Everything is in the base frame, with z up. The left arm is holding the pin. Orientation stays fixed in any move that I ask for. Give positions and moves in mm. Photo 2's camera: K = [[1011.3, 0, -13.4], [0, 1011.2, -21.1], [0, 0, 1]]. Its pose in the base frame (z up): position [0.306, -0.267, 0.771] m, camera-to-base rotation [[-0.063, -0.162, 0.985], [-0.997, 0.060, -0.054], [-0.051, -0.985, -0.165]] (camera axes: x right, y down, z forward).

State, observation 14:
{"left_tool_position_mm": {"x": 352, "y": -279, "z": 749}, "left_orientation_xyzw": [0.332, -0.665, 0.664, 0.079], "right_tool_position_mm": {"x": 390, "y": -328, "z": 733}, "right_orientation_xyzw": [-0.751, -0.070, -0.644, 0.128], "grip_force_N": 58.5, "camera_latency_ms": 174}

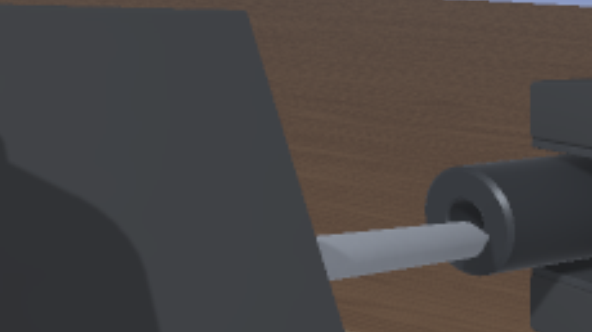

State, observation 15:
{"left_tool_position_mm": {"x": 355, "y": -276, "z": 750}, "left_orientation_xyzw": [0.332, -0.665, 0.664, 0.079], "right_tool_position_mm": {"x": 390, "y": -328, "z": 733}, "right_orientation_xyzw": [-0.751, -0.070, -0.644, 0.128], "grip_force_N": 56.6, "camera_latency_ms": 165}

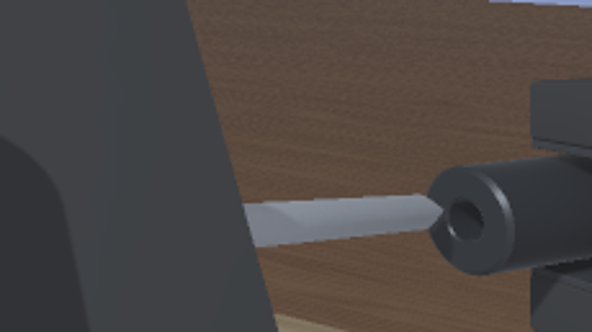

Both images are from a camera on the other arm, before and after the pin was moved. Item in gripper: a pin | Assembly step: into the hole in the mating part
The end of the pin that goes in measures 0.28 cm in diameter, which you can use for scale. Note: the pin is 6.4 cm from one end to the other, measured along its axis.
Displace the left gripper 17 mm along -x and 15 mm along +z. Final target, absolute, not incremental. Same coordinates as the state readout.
{"x": 338, "y": -276, "z": 765}
